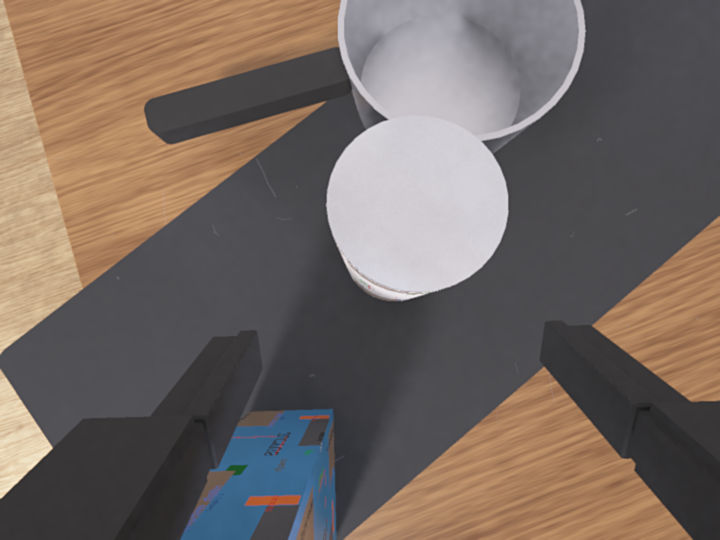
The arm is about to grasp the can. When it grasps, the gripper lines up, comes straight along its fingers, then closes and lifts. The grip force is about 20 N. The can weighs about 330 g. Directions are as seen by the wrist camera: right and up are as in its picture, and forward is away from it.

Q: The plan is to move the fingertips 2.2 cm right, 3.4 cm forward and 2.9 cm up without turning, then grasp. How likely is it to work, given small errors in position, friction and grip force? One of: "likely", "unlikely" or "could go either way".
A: could go either way

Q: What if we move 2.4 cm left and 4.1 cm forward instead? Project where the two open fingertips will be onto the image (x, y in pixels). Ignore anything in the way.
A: (231, 328) and (436, 322)

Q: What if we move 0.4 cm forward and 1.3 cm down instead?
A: (264, 386) and (535, 378)
